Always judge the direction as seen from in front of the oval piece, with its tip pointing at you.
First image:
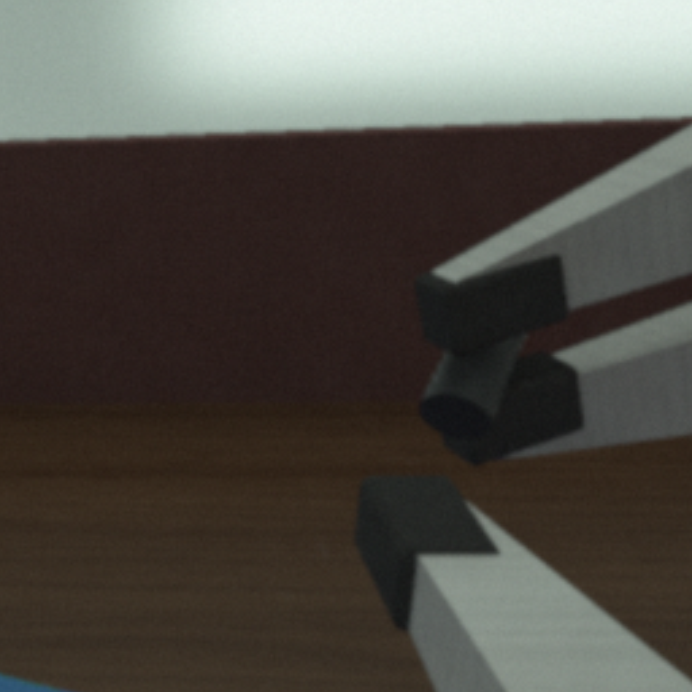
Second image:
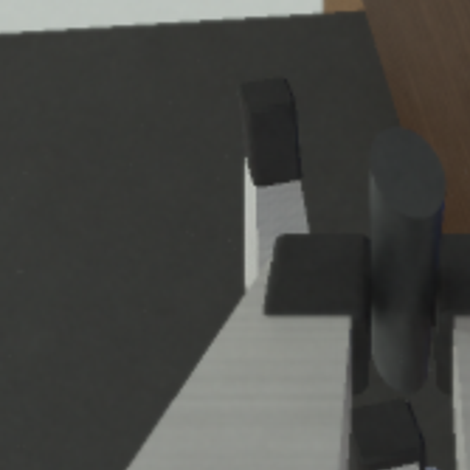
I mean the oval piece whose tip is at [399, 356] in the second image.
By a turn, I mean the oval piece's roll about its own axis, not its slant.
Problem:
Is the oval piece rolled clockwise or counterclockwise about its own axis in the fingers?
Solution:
Clockwise
